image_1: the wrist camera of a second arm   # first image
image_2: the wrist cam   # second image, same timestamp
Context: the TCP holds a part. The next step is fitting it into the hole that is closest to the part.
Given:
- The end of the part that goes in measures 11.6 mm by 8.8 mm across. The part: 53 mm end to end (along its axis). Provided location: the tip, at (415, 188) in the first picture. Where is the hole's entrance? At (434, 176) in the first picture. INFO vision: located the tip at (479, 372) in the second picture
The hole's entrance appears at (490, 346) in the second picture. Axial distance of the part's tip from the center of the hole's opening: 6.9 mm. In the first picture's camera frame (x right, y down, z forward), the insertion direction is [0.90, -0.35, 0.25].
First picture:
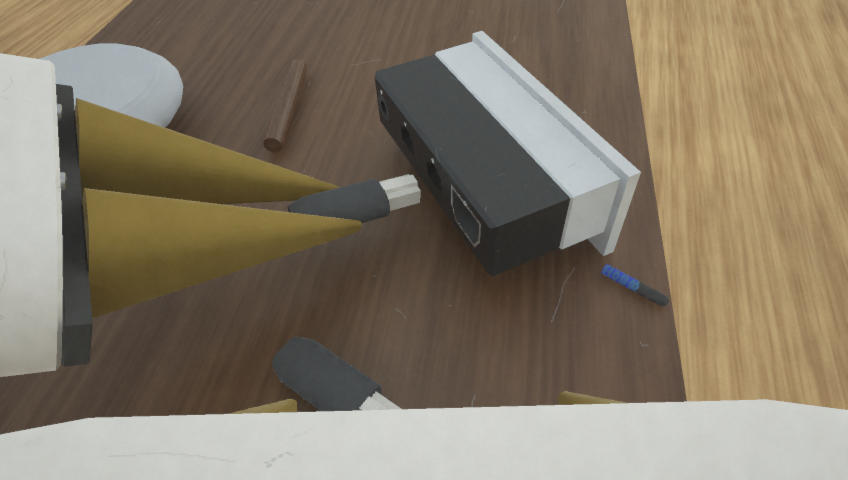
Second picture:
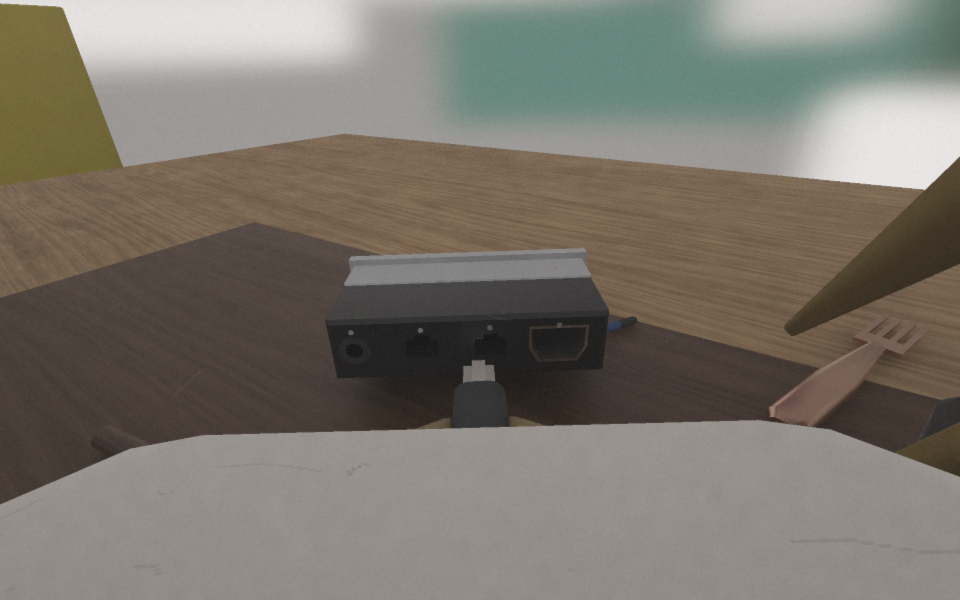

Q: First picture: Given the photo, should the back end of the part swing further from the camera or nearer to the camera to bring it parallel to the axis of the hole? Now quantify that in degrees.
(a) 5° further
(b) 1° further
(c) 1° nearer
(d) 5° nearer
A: a

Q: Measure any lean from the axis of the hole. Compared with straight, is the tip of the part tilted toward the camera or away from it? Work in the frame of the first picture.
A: The tip is tilted 5° away from the camera.

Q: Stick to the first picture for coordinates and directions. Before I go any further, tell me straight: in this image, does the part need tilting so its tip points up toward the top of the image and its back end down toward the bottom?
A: Yes

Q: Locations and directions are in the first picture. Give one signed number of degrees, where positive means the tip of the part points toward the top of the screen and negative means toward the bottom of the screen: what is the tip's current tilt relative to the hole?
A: -4

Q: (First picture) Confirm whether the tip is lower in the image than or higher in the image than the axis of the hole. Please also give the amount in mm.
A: 1.9 mm lower

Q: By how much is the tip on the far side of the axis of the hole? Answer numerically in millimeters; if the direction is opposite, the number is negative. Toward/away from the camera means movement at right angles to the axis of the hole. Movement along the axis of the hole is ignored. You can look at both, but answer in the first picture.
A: 8.7

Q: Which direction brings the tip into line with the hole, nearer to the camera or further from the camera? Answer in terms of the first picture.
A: Nearer
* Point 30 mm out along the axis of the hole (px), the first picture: (366, 200)
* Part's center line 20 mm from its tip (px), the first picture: (370, 199)
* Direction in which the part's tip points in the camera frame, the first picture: [0.90, -0.27, 0.34]
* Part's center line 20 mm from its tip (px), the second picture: (479, 402)
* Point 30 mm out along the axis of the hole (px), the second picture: (493, 395)
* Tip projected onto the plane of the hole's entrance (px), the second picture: (478, 362)
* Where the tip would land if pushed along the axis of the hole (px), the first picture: (429, 182)
